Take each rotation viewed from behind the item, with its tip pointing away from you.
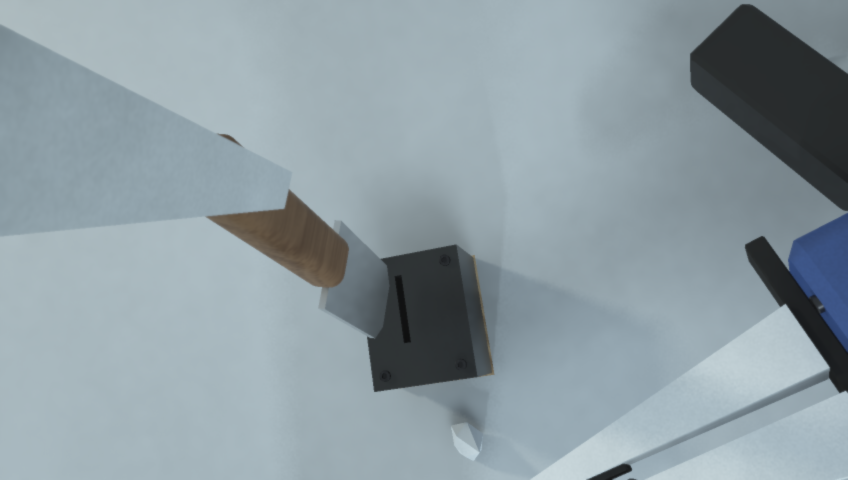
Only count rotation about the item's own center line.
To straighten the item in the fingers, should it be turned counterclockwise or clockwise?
Clockwise

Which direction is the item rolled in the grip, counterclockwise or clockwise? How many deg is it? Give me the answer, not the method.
Counterclockwise, 9°
